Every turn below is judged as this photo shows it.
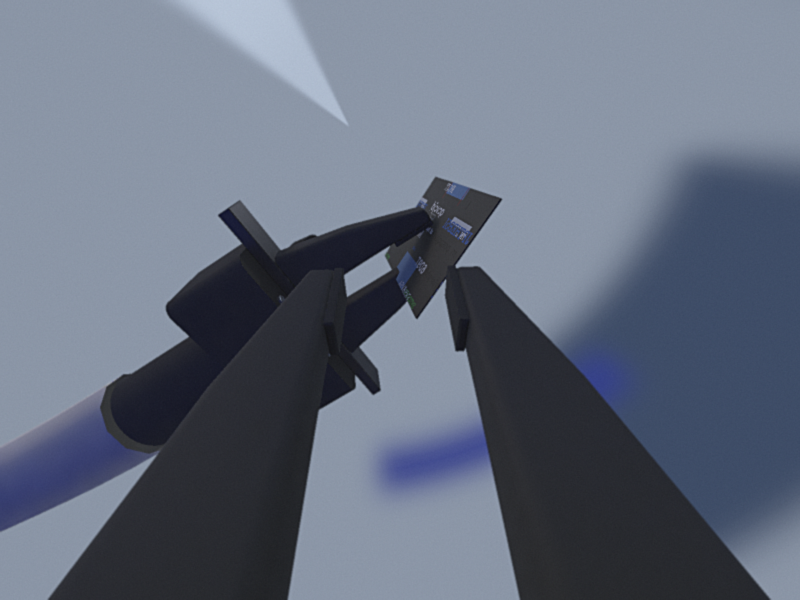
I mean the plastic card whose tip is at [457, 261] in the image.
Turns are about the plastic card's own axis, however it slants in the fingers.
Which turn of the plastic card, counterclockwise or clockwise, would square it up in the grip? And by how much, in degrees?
25° clockwise
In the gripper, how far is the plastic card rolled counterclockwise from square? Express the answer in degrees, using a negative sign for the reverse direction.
+25
